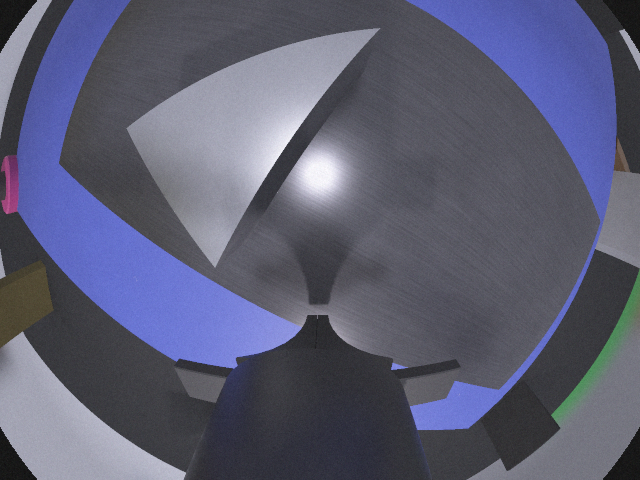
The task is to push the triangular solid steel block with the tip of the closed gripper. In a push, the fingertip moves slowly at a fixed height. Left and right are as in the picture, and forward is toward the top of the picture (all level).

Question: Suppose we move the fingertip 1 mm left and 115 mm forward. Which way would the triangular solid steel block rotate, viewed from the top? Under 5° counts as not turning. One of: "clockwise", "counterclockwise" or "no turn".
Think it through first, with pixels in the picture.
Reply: The push goes from (317, 319) to (316, 102).
In the picture, it goes mostly up.
The center of mass is at (241, 138). Projected to the push's height, it's at (251, 142).
The push's line passes right of the center of mass.
Pushing up, right of the center of mass, turns it counterclockwise.
Answer: counterclockwise
